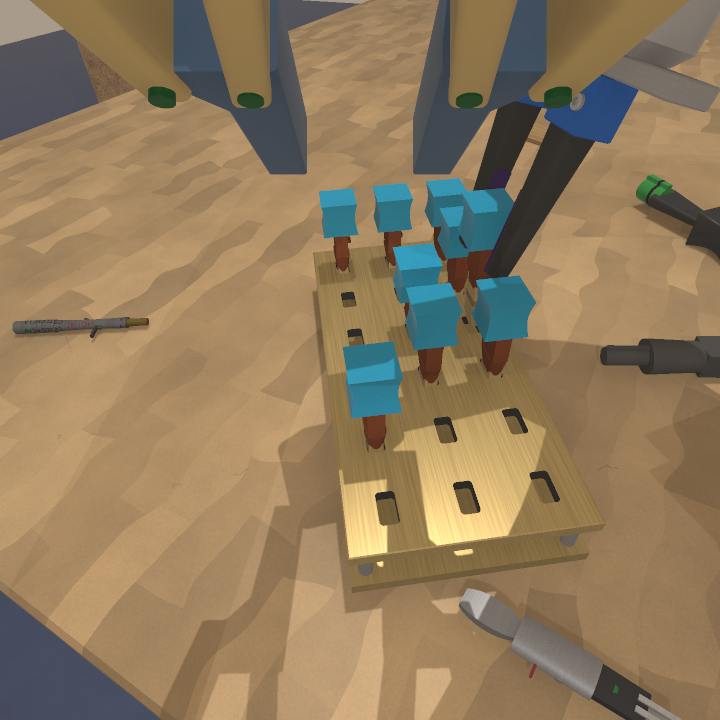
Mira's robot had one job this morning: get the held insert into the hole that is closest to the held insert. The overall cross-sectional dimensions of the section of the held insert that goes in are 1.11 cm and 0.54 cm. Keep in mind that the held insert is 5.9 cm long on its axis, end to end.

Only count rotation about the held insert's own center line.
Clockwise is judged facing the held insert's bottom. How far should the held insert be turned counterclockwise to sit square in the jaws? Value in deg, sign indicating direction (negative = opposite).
-9
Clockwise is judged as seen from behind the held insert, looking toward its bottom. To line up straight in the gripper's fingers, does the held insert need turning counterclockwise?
Yes
